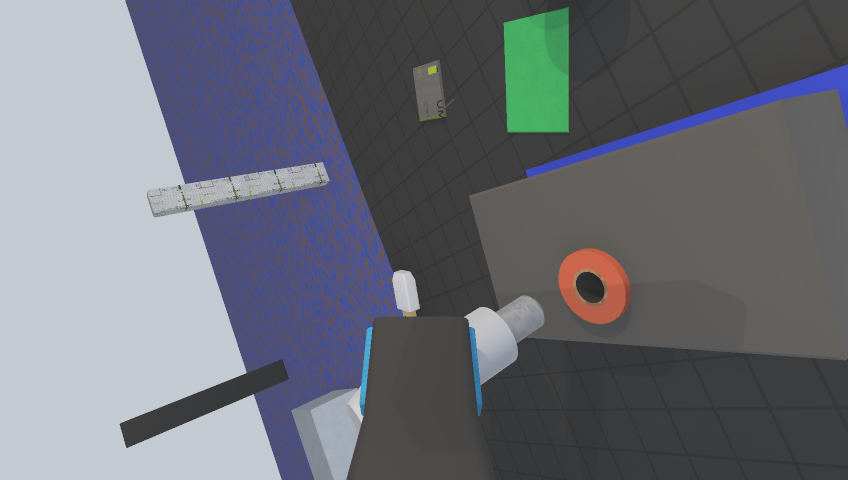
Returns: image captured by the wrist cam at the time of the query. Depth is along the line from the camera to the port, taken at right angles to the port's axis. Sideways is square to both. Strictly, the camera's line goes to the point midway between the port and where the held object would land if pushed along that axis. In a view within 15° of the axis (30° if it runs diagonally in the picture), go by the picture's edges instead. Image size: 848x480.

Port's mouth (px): (589, 287)

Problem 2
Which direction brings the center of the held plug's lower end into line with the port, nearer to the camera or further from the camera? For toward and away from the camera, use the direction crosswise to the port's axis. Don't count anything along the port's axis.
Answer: Further

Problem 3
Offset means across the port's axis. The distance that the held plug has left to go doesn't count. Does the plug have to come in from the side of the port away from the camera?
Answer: No
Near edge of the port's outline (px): (601, 281)
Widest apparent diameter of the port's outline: 34 px
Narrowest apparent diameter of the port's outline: 26 px

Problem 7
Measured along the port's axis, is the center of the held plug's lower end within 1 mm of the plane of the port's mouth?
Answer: No
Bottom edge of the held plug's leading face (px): (541, 319)

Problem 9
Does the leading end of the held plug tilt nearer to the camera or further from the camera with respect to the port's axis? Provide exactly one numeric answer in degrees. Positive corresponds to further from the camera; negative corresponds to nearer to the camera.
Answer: -11
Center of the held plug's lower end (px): (534, 308)
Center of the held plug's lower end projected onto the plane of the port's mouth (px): (594, 279)
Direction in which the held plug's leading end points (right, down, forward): [0.81, -0.40, 0.43]

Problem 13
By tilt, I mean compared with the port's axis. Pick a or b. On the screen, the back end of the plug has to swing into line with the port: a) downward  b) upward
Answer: b

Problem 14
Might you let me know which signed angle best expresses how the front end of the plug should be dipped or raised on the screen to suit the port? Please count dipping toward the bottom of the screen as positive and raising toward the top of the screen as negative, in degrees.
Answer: +6°
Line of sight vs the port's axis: 40°
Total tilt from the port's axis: 12°
